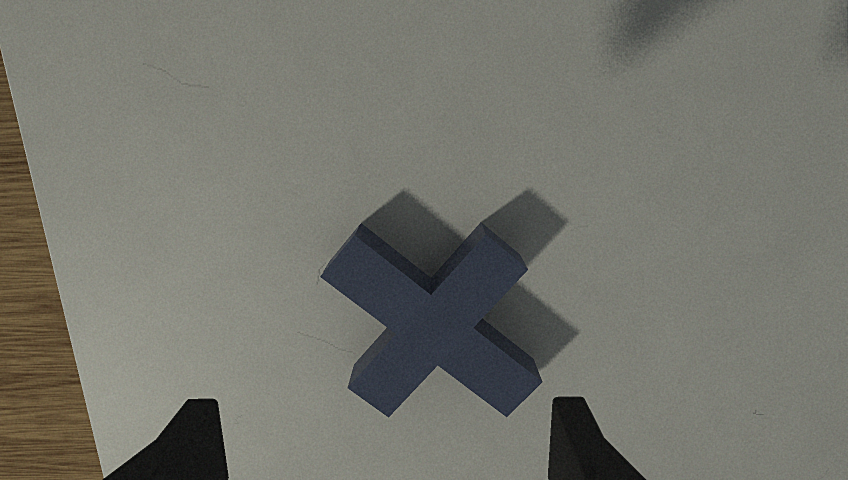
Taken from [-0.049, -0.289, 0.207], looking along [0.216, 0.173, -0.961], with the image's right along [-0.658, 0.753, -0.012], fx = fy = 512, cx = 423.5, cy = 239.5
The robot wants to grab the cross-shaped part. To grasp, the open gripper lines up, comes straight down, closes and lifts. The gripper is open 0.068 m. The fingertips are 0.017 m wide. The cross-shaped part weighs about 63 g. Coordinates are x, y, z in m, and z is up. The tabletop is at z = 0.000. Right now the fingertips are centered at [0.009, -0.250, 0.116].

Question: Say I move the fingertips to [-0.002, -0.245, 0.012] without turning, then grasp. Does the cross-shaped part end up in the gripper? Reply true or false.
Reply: false

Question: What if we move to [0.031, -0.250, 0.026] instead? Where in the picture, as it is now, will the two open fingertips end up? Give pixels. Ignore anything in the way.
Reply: [282, 324] and [457, 322]

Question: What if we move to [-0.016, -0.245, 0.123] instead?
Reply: [303, 392] and [669, 390]

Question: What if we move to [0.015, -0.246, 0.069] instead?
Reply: [283, 356] and [509, 355]

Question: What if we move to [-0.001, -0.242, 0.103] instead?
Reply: [296, 394] and [589, 392]

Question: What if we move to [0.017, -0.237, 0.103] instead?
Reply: [268, 453] and [551, 452]
